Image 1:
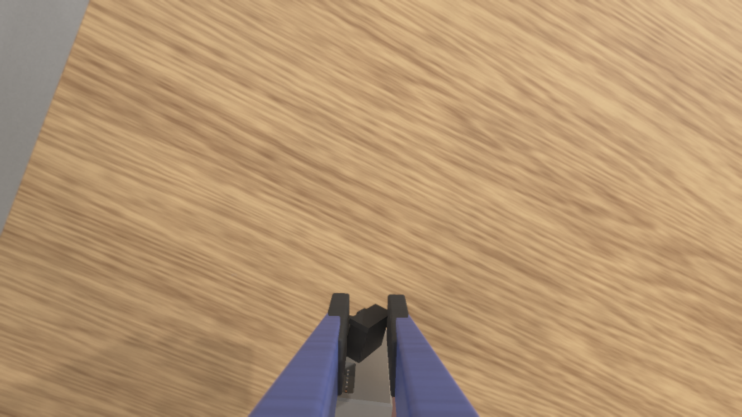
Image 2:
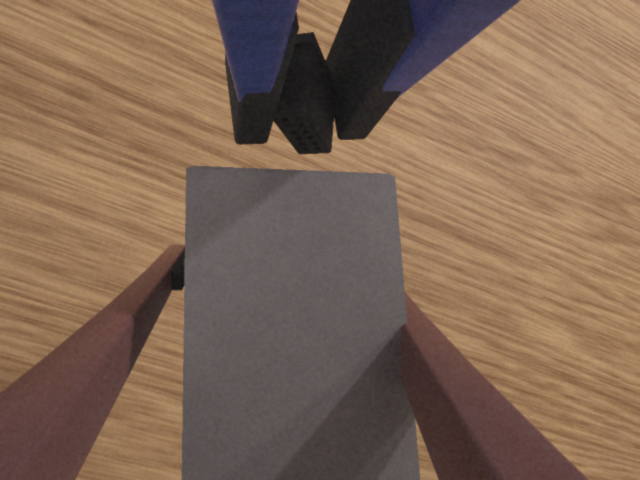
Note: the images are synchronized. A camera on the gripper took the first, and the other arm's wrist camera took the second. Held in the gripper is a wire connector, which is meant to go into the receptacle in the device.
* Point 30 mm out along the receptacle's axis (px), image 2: (271, 45)
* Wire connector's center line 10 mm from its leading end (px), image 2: (306, 88)
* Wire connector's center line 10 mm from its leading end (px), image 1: (369, 325)
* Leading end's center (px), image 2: (302, 135)

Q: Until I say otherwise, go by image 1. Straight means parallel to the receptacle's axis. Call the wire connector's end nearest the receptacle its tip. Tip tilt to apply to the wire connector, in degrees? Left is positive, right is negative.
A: -7°

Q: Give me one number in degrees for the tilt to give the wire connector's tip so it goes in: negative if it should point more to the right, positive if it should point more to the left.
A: -7°
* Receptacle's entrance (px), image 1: (344, 376)

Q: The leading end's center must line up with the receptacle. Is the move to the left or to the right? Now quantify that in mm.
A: 6 mm left

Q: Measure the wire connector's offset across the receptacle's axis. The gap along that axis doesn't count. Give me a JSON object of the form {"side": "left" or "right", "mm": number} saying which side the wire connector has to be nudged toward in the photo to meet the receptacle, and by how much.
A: {"side": "left", "mm": 6}
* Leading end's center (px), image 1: (362, 349)

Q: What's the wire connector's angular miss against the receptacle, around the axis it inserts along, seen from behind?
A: 29 degrees clockwise
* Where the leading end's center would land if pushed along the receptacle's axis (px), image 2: (304, 193)
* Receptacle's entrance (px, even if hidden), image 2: (274, 192)
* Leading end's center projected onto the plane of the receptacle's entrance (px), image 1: (358, 377)

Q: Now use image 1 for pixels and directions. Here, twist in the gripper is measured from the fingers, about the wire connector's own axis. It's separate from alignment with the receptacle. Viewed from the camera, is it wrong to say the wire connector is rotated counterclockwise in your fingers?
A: Yes

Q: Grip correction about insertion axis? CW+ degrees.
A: -29°
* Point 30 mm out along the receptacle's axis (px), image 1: (354, 303)
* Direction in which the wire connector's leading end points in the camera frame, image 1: [-0.25, 0.95, 0.17]
